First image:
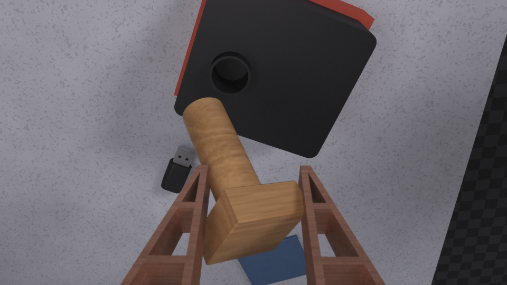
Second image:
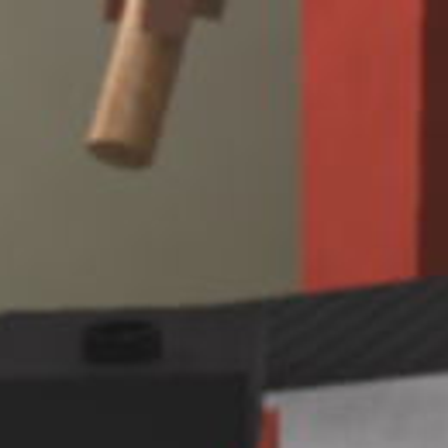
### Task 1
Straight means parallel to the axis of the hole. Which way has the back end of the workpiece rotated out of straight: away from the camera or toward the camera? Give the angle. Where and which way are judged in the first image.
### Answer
Away from the camera, 20°
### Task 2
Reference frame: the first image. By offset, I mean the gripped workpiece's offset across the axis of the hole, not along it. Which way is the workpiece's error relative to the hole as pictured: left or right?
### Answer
Left
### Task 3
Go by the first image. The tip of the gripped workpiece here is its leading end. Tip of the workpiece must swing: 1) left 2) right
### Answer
2
